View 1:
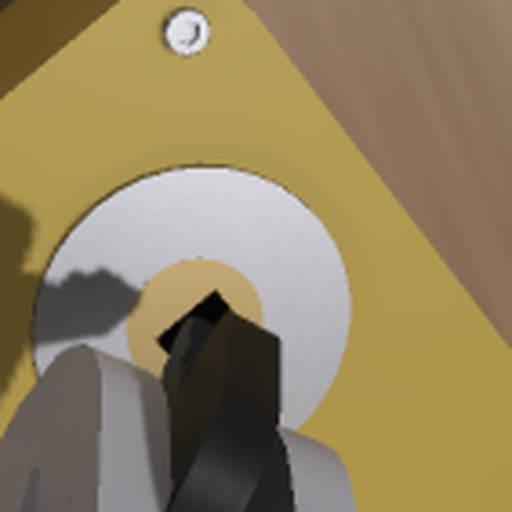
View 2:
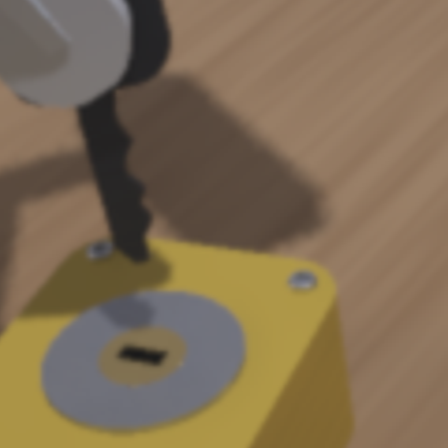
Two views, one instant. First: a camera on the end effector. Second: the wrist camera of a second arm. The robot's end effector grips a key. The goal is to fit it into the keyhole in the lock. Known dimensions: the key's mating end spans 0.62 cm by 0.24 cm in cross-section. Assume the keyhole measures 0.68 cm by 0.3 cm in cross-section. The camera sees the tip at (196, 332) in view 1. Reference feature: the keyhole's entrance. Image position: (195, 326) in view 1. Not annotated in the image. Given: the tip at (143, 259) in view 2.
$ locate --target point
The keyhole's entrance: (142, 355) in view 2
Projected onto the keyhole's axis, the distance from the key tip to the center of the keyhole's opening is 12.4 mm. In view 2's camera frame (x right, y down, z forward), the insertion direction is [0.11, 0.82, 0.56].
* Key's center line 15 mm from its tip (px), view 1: (185, 400)
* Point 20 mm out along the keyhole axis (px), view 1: (259, 419)
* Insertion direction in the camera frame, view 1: [-0.21, -0.24, 0.95]
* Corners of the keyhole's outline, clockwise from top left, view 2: (125, 344), (169, 352), (159, 366), (115, 358)
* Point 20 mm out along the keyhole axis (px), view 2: (112, 235)
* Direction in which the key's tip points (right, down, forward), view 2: [0.21, 0.93, 0.30]
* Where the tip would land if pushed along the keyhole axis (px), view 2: (160, 331)
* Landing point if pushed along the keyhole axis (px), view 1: (161, 281)
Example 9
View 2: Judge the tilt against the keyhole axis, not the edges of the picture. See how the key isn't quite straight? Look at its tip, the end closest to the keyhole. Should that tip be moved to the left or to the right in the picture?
Left
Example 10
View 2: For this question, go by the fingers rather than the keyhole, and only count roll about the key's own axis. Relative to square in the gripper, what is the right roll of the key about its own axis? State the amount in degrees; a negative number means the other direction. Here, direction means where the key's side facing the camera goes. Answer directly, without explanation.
1
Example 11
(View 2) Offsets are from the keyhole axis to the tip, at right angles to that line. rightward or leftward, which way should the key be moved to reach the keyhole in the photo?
leftward
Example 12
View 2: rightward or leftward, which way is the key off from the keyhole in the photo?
rightward
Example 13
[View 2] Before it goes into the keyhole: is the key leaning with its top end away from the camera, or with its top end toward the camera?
away
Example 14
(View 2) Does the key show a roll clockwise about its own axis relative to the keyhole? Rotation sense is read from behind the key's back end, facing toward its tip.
No
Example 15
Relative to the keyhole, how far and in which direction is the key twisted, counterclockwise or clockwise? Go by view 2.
It's twisted 25° counterclockwise.
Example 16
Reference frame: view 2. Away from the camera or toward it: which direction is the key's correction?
Toward the camera.
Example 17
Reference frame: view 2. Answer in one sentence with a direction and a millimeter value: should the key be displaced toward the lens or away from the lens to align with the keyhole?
It should be displaced 4.1 mm toward the lens.
